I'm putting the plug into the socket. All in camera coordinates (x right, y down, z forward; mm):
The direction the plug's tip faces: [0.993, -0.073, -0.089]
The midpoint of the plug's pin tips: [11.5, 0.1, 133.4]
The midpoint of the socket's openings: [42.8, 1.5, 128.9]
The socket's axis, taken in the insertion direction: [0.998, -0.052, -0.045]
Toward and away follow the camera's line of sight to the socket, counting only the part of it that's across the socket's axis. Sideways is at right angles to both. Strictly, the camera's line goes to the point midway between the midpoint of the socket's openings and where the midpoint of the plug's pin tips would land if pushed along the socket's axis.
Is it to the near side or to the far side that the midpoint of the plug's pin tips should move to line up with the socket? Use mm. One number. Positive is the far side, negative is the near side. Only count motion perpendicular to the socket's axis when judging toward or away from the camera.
-3.1
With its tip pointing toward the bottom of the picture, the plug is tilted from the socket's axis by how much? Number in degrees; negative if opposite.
-1
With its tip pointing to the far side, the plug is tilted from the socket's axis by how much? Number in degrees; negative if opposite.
-3
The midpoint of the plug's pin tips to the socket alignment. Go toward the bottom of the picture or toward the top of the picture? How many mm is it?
3.1 mm down
